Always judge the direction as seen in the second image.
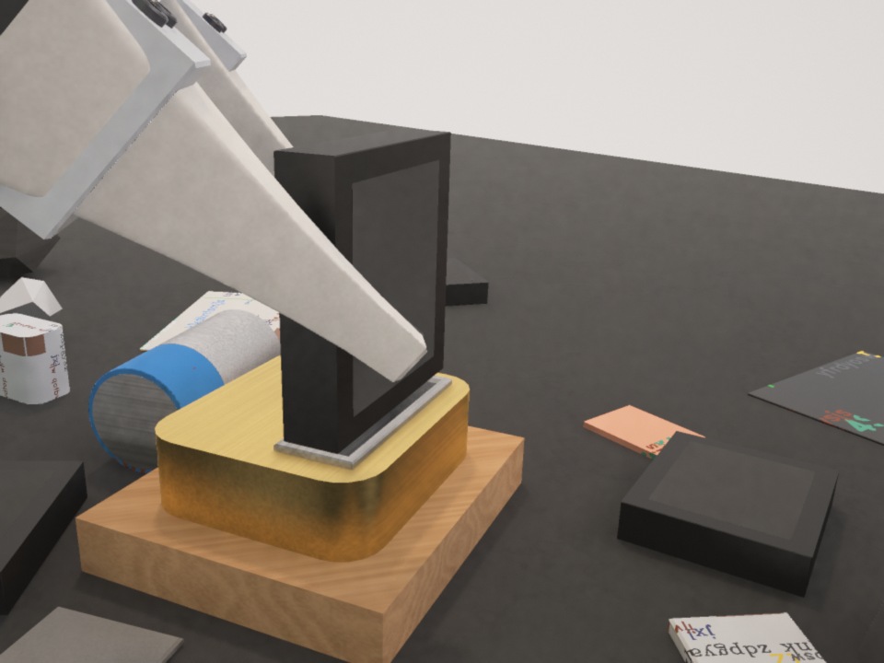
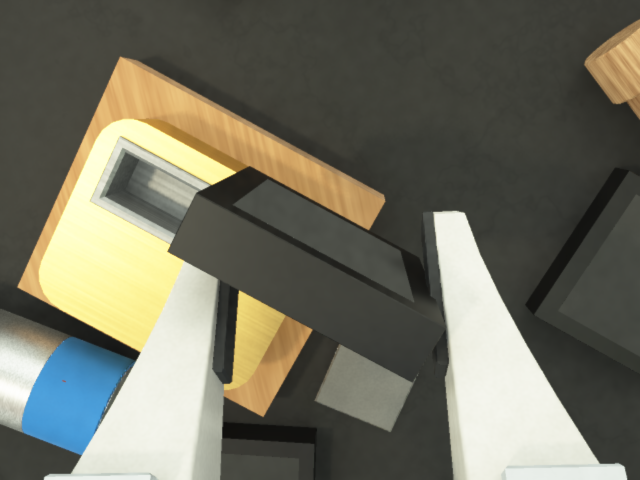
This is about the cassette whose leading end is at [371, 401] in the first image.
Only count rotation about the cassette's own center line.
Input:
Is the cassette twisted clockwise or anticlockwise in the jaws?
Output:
clockwise
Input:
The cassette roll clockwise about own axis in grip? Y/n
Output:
yes
